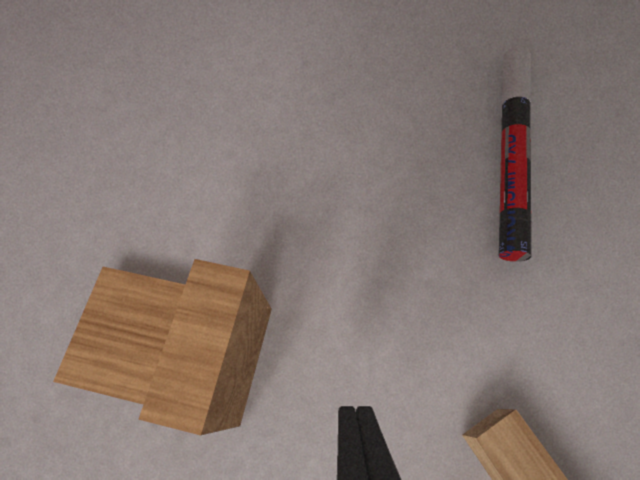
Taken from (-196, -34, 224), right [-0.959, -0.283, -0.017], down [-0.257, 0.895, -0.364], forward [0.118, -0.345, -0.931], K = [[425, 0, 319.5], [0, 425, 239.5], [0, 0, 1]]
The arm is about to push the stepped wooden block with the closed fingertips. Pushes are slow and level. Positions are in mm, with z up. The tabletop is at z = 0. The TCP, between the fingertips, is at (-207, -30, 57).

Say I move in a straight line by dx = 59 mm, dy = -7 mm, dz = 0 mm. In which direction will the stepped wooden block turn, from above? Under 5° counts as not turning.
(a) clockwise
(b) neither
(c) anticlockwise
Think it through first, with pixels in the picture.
The push goes from (355, 425) to (210, 358).
In the picture, it goes mostly left.
The center of mass is at (190, 346). Projected to the push's height, it's at (164, 335).
The push's line passes through the center of mass.
Pushing left, through the center of mass, slides it with almost no turn.
Answer: b
